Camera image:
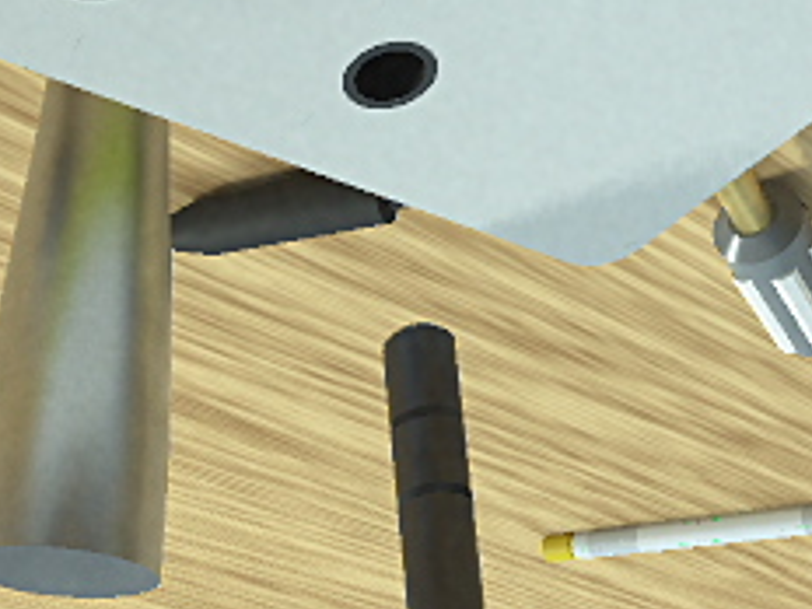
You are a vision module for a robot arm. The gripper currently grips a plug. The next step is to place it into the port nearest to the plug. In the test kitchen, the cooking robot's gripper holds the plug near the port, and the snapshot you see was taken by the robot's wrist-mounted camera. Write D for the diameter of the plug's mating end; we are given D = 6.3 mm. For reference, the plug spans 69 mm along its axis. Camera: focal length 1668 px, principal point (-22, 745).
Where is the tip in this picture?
(417, 336)

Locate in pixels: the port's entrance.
(389, 75)

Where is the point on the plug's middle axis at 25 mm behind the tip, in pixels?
(443, 588)

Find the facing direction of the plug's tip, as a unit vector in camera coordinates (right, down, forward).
[0.00, -0.94, 0.34]

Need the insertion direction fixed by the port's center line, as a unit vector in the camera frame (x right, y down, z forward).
[0.00, -0.94, 0.35]

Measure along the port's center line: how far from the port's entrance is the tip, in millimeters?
29.3 mm

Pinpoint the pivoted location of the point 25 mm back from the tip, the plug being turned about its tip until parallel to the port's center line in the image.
(444, 586)

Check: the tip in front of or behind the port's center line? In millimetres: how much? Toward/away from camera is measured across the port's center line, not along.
behind, 0.2 mm

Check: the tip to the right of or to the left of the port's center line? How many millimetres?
0.0 mm
